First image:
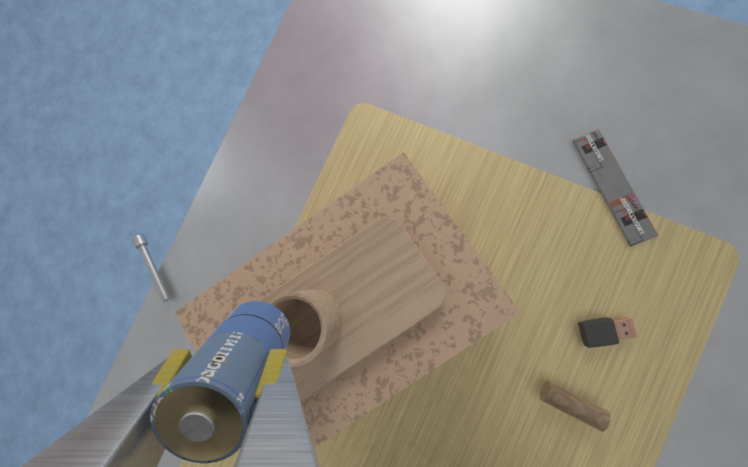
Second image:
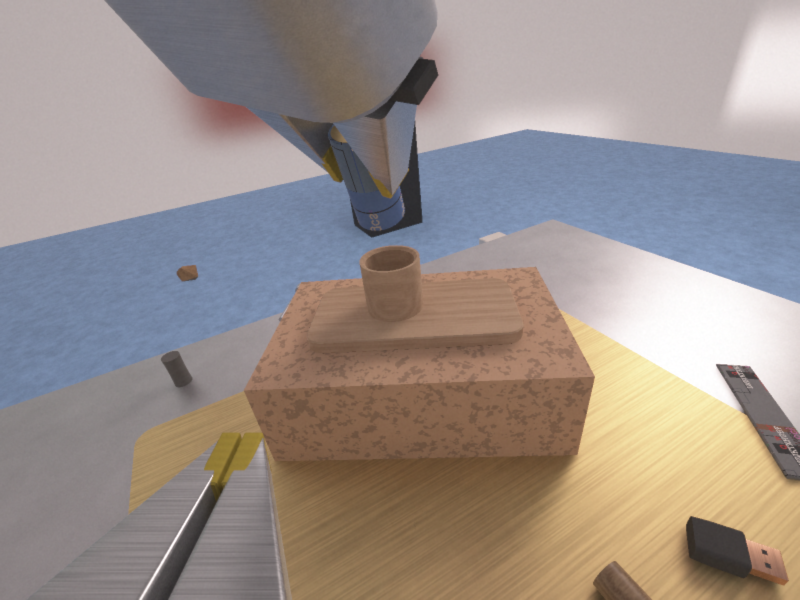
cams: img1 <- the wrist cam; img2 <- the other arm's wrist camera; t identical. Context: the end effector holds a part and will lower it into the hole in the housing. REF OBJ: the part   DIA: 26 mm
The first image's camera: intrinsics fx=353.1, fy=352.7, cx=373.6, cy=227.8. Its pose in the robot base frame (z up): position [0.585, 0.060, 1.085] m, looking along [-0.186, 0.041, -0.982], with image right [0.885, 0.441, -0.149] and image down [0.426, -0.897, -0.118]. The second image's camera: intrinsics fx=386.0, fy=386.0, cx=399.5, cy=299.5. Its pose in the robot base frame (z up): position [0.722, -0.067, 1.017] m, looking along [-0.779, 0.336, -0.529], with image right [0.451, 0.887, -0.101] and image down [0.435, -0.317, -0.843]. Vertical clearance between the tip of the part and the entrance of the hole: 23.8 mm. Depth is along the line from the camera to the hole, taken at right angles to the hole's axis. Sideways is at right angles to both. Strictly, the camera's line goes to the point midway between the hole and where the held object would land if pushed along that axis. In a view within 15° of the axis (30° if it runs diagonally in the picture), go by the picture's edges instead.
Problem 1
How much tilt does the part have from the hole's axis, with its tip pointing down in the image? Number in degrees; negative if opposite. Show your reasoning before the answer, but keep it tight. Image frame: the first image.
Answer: Tip at (258, 330)
50 mm back along its center line: (198, 424)
If it were straight, that would be at (169, 361)
The difference has a component of 70.4 px down in the image
At about 3.87 px/mm, that's 70.4 / 3.87 = 18.2 mm
Its back end leans asin(18.2 / 50) = 21° that way, so its tip points up in the image
=> -21

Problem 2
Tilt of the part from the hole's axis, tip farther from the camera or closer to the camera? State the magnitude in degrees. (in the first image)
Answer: Farther, 1°

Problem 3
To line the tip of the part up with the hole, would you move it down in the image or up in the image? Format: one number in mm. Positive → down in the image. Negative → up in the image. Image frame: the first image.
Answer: +4.7

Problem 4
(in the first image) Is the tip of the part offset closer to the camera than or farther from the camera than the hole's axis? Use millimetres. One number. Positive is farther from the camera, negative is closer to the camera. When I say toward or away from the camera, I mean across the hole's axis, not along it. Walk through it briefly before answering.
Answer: The first image: tip at (258, 330), hole at (291, 329)
The second image: tip at (381, 214), hole at (389, 258)
Let g be the gap along the axis, d the offset away from the first image's camera, and s the offset downward in the first image
s ≈ -4.7 mm
In the first image it looks 12.1 mm out along the axis: 0.39 g + 0.92 d + 0.03 s = 12.1
In the second image it looks 23.8 mm out along the axis: 0.9 g + 0.15 d - 0.41 s = 23.8
Solving: g = 23.8 mm, d = 3.2 mm
=> +3.2
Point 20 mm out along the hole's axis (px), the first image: (273, 337)
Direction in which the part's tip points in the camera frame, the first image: [0.00, -0.22, 0.98]
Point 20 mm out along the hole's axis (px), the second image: (385, 224)
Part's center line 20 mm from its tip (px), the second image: (372, 183)
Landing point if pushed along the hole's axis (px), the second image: (386, 254)
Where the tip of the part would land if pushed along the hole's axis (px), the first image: (282, 321)

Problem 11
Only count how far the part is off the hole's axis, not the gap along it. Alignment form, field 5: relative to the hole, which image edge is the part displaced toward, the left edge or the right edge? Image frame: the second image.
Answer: Left edge

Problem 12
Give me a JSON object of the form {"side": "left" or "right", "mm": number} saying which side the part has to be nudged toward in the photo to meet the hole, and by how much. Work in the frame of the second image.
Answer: {"side": "right", "mm": 1.3}

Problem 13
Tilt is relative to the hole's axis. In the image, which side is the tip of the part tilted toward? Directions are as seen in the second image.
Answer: Right

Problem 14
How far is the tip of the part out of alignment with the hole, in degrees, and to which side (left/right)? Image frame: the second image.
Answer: 7 degrees, right

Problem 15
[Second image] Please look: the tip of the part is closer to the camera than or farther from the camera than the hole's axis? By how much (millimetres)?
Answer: Farther, 5.5 mm
